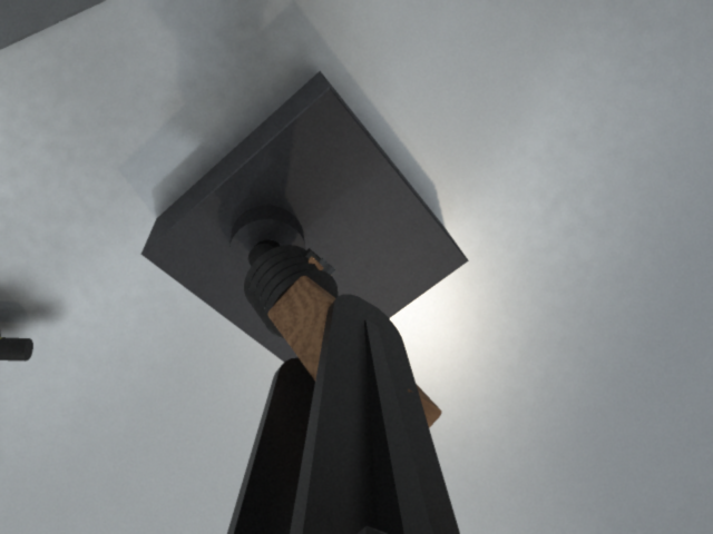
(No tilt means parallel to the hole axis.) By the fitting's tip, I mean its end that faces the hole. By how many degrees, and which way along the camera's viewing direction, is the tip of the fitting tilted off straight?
2.4° toward the camera
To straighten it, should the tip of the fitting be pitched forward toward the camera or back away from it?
The tip should be pitched back away from the camera.
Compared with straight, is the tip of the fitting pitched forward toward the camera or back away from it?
The tip is pitched forward toward the camera.
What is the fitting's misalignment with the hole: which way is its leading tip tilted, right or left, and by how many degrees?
Left, 23.5 degrees
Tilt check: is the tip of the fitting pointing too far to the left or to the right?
left
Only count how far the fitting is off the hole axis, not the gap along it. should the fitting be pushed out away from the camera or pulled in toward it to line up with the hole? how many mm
pushed out away from the camera, 1 mm
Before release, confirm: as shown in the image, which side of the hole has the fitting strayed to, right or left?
Left
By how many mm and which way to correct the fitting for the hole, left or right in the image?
2 mm right
